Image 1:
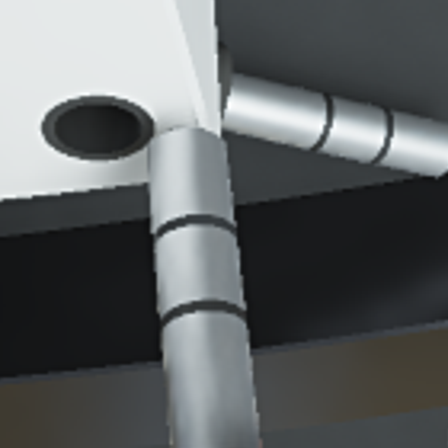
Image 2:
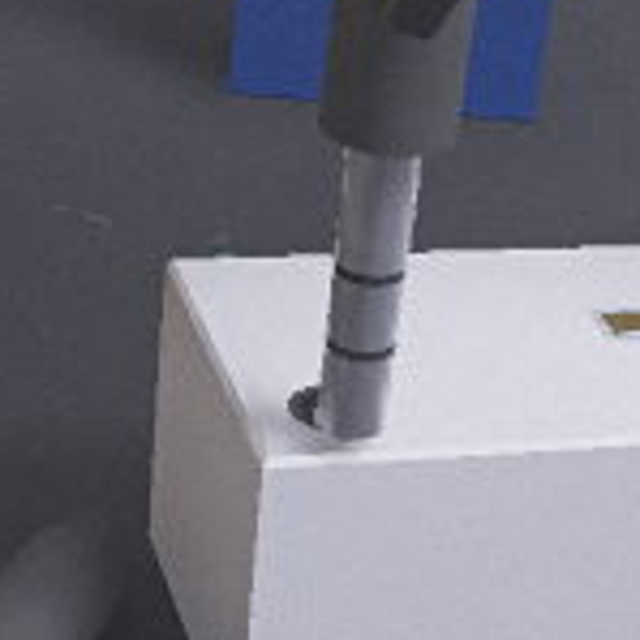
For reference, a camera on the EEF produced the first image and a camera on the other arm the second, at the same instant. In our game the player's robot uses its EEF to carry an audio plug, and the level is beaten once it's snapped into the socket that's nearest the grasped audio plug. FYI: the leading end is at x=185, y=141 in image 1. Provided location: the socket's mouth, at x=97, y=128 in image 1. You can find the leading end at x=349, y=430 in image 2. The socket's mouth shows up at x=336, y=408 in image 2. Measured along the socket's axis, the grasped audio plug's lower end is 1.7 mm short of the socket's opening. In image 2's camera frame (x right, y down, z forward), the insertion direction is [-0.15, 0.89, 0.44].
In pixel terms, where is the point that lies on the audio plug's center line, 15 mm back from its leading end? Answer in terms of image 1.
x=201, y=303
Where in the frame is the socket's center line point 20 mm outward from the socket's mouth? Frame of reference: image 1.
x=98, y=346
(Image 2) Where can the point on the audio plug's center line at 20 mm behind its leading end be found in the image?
x=374, y=233
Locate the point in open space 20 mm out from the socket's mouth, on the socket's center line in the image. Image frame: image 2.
x=358, y=212
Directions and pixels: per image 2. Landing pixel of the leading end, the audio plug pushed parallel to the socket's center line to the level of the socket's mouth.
x=347, y=446
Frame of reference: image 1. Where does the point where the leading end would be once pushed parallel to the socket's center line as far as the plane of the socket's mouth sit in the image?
x=184, y=124
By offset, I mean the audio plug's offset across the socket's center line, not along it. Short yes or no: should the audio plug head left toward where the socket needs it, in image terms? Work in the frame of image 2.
Yes
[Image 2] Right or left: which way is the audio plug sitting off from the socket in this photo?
right
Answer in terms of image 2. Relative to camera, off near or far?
Near
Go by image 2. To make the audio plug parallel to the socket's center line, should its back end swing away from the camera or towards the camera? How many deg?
3 degrees away
